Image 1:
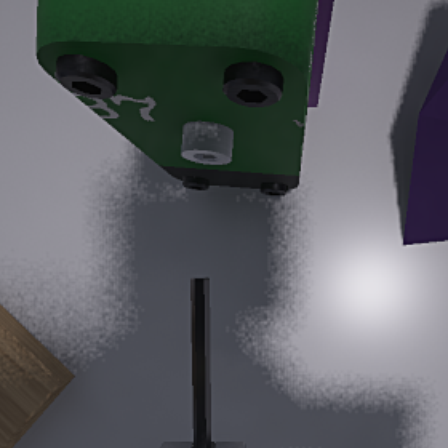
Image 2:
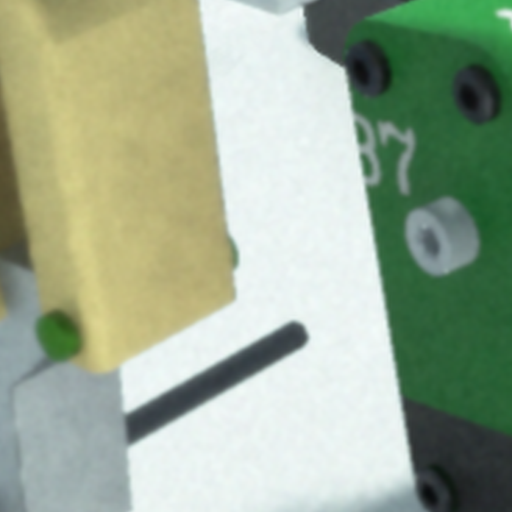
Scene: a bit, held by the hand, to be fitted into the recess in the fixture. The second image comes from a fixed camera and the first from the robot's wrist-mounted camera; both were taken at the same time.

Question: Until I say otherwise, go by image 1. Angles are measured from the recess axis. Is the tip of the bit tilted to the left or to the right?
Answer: The tip is tilted to the left.
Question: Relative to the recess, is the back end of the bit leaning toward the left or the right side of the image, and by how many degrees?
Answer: Toward the right side, 6 degrees
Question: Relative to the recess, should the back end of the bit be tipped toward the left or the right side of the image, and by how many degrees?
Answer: Toward the left side, 6 degrees
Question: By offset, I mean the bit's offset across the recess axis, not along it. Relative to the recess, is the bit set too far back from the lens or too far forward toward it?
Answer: Too far back from the lens, 3.7 mm.
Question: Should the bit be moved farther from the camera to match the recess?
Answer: No
